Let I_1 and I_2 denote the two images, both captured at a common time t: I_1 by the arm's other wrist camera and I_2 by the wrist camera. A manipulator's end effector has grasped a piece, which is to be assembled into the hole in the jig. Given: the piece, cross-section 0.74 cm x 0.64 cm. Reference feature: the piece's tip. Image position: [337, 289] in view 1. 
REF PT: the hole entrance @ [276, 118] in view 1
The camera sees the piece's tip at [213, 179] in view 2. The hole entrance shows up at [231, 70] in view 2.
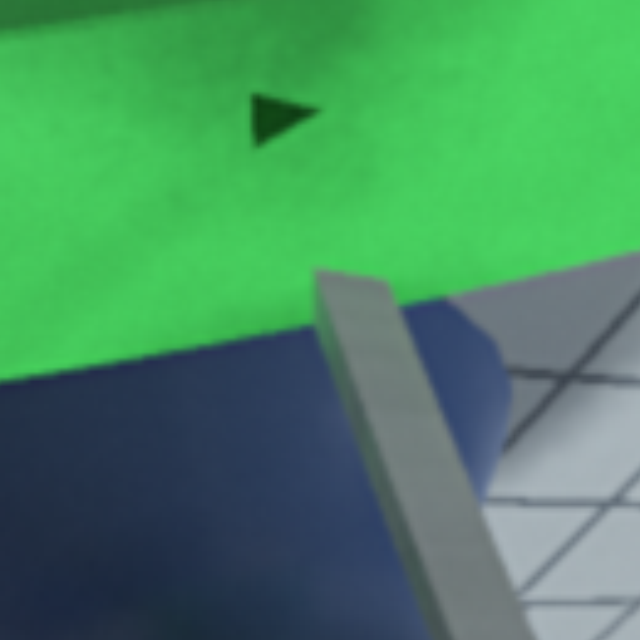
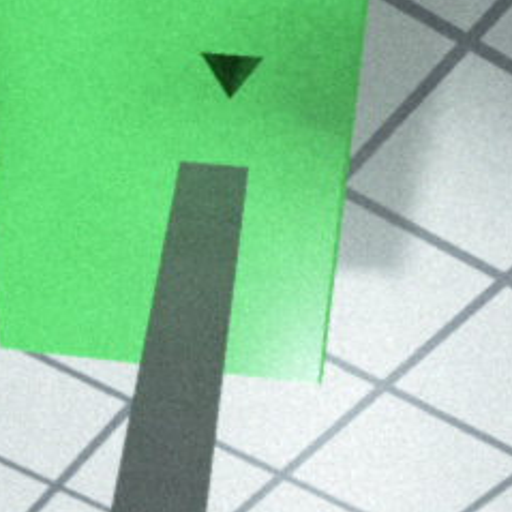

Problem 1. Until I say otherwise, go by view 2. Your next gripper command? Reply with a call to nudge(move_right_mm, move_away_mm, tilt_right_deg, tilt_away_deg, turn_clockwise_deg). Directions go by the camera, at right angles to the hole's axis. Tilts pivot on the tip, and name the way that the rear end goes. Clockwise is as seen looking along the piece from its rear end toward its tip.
nudge(0.0, -0.1, 0, 0, 0)
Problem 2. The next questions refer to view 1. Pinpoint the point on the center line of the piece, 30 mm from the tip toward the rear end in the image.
[455, 593]
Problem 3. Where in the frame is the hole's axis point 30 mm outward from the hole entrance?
[370, 380]
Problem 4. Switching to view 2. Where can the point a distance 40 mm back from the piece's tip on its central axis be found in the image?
[163, 498]
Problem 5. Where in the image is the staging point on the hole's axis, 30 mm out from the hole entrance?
[203, 239]
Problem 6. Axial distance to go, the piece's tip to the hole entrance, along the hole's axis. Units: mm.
20.4 mm
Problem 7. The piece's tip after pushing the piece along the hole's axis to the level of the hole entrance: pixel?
[231, 70]
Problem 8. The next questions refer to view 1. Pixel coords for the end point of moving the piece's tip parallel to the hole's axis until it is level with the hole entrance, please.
[276, 118]
